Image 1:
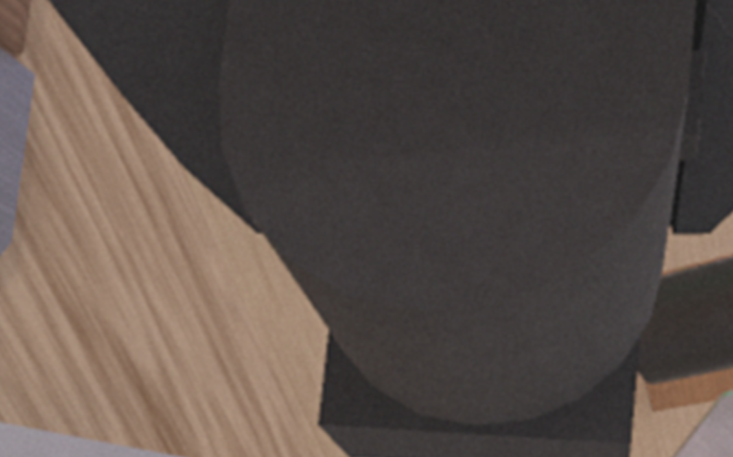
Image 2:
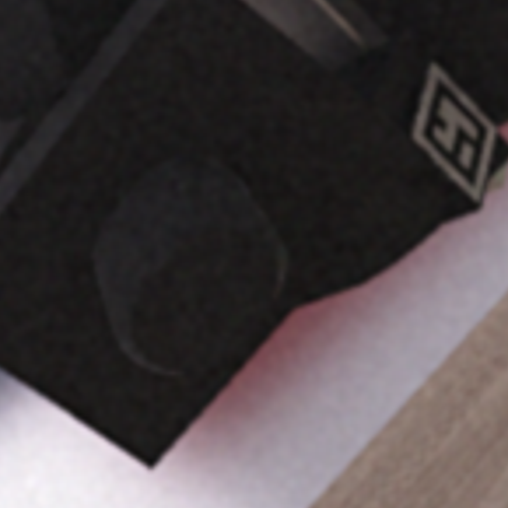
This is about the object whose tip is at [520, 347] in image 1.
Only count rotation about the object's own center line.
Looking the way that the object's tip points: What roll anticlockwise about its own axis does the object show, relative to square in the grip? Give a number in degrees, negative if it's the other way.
-5.3
